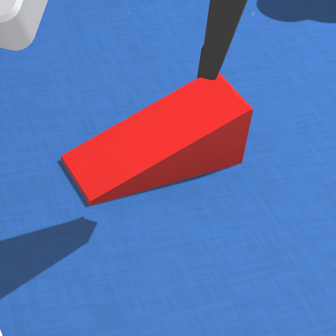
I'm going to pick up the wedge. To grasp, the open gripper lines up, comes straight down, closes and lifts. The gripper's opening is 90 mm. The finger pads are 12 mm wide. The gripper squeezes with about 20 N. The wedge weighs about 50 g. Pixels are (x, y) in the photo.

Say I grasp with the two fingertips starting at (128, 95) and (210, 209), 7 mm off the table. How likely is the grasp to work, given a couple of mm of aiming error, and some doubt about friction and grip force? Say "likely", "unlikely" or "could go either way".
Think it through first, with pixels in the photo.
Way in: clear.
The fingers overlap it by 18 mm from their tips.
Width at the pads: 34 mm
Once gripped, the pads press on it head-on.
Weight: about 50 g
Center of mass: (174, 138), 4 mm horizontally from the middle of where it's gripped
The pads can hold that.
Answer: likely
